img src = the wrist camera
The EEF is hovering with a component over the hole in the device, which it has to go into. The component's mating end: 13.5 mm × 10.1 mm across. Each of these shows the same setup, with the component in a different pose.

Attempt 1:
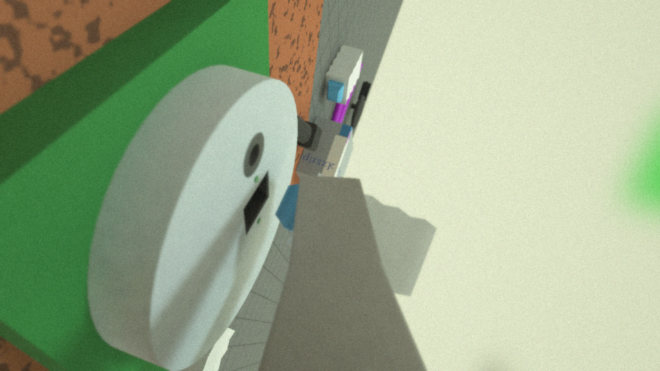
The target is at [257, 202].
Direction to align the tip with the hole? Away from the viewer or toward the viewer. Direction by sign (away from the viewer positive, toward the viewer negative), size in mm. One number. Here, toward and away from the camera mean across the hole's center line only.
-0.9
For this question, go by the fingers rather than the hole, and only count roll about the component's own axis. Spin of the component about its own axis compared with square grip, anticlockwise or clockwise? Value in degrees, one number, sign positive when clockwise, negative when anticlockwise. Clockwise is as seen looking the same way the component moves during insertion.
-30
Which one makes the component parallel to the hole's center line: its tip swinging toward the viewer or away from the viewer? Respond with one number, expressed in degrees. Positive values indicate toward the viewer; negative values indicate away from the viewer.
-7
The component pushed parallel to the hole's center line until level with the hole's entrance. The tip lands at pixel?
[261, 194]

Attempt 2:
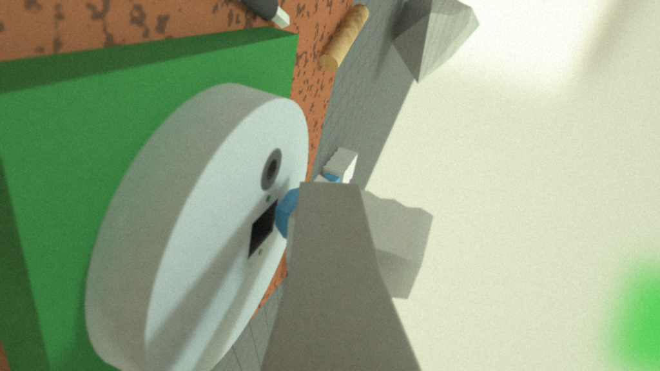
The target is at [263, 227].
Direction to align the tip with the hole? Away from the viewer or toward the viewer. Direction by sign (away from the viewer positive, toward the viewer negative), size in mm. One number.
-2.9
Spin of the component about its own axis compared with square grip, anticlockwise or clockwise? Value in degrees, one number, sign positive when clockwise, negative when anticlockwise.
+11
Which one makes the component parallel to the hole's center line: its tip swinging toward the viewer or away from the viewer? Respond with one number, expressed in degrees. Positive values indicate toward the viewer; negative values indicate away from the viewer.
+1
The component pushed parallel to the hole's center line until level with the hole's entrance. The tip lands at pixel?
[275, 204]
